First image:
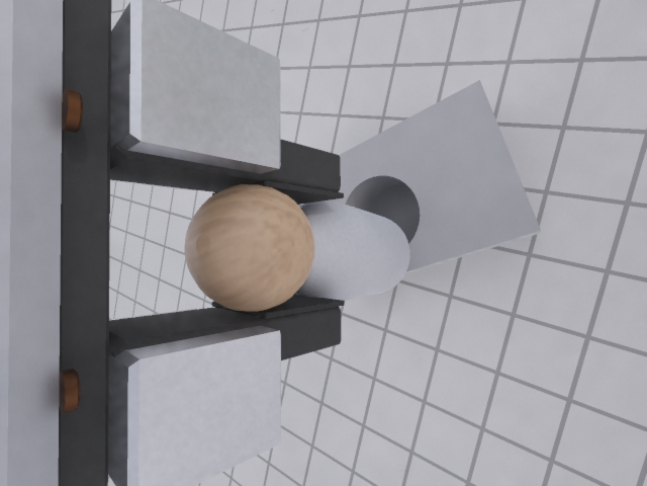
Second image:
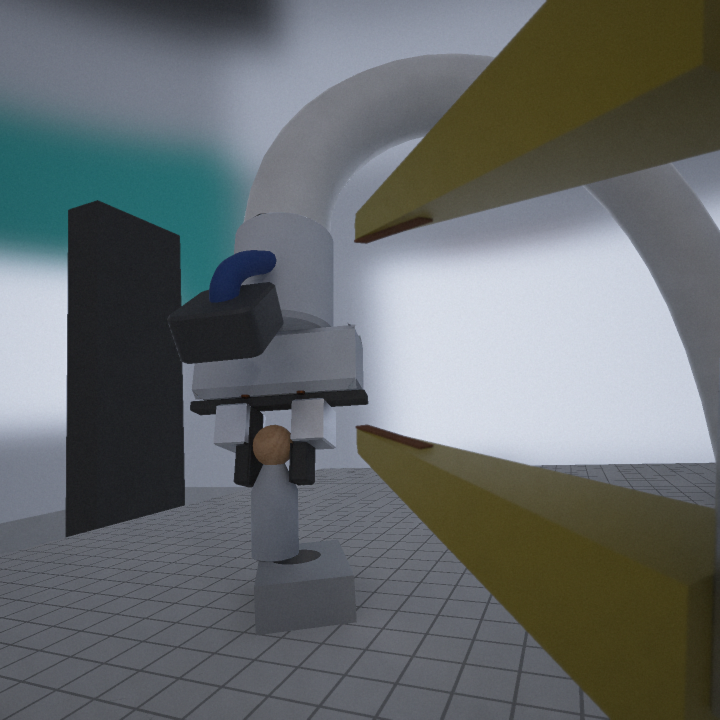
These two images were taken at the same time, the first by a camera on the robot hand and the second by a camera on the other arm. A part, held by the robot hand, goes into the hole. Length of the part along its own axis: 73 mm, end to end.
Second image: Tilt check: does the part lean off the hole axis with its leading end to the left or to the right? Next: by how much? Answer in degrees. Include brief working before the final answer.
Leading end at [275, 554]
50 mm back along its center line: [274, 464]
If it were straight, that would be at [271, 464]
The difference has a component of 2.3 px to the right
At about 1.77 px/mm, that's 2.3 / 1.77 = 1.3 mm
Its back end leans asin(1.3 / 50) = 1° that way, so its leading end points to the left
Answer: 1 degree left
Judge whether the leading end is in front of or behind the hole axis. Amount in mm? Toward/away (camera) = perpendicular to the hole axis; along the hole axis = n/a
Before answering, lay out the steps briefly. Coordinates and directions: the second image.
The second image: leading end at [275, 554], hole at [296, 556]
The first image: leading end at [371, 254], hole at [379, 216]
Let g be the gap along the axis, d the offset away from the second image's camera, and s the offset to the right in the second image
s ≈ -11.3 mm
In the second image it looks 2.3 mm out along the axis: 0.97 g + 0.26 d + 0.01 s = 2.3
In the first image it looks -0.3 mm out along the axis: 0.38 g + 0.78 d + 0.5 s = -0.3
Solving: g = 0.7 mm, d = 6.5 mm
Answer: 6.5 mm behind
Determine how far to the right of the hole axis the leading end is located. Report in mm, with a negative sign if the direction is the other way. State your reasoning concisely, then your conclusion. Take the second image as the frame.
Leading end at [275, 554], hole at [296, 556]
Gap along the axis ≈ 0.7 mm
Pushed straight in, it lands at [275, 555]
Its miss has a component of 20.5 px to the left
Scale that way ≈ 1.82 px/mm
Offset = 20.5 / 1.82 = 11.3 mm
Answer: -11.3
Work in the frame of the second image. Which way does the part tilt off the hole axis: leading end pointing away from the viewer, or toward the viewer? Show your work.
If it were straight, the part would be seen about 75° from end-on
It's seen about 73° from end-on
Its back end leans 75 - 73 = 2° toward the viewer, so its leading end points away from the viewer
Answer: away
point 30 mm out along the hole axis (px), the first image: [336, 207]
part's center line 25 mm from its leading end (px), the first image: [338, 252]
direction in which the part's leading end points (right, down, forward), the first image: [0.49, 0.05, 0.87]
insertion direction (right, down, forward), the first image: [0.51, 0.01, 0.86]
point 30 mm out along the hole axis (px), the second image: [293, 501]
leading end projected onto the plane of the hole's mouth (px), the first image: [372, 254]
